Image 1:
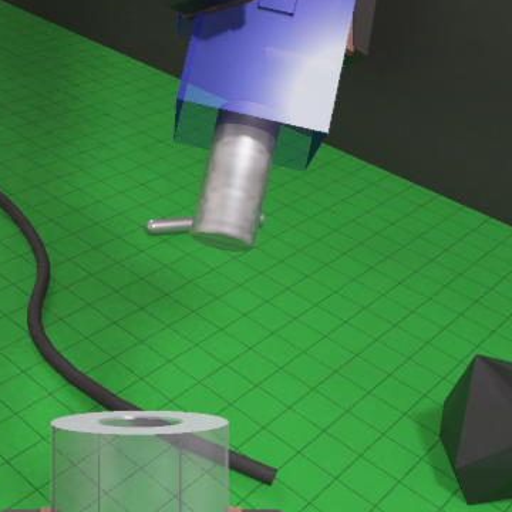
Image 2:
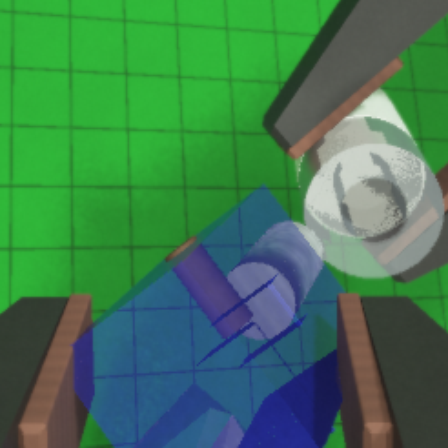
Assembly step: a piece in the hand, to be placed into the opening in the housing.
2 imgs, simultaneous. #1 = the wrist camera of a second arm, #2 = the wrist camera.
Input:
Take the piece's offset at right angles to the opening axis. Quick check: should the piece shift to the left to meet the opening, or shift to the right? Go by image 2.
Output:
It should shift to the right.
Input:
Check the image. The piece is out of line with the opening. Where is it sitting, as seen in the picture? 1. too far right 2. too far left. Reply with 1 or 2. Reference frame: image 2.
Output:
2
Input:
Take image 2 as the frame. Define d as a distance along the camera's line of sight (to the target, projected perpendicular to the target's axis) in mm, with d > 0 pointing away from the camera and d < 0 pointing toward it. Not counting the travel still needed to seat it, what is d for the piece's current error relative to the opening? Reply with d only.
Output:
-5.0
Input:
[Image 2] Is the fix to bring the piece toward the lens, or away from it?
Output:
Away from the lens, 5.0 mm.
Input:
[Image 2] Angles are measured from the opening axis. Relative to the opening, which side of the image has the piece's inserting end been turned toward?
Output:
Right
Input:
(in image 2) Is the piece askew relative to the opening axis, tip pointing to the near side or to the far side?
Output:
far side
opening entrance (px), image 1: (140,421)
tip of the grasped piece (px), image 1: (221,242)
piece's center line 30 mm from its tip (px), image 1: (272,17)
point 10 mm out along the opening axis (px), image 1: (140,329)
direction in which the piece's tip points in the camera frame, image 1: [-0.23, 0.96, -0.18]
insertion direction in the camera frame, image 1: [0.00, 1.00, -0.04]
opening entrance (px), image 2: (374,211)
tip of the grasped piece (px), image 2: (291,253)
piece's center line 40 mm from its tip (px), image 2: (186,400)
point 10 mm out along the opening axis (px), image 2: (383,238)
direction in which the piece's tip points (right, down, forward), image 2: [0.25, -0.05, 0.97]
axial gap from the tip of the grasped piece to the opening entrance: 20.2 mm
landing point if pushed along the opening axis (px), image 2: (284,196)
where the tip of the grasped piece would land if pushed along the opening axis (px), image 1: (221,412)
